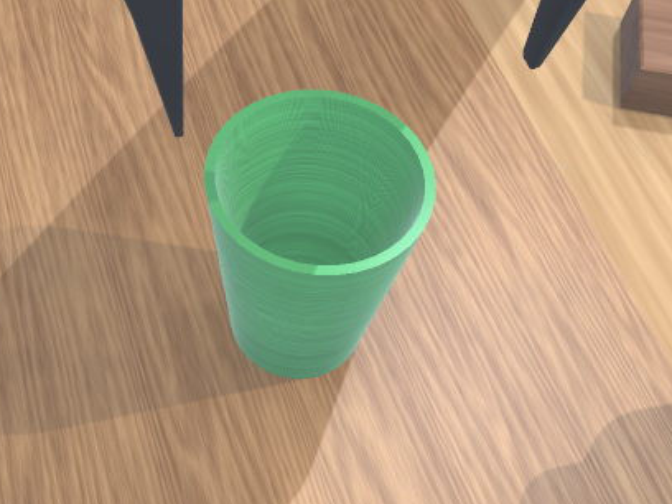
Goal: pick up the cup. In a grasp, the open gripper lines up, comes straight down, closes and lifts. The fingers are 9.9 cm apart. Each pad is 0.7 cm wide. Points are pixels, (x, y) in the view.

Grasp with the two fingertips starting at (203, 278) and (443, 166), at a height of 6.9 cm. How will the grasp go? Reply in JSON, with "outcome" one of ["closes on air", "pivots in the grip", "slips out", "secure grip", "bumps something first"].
{"outcome": "secure grip"}
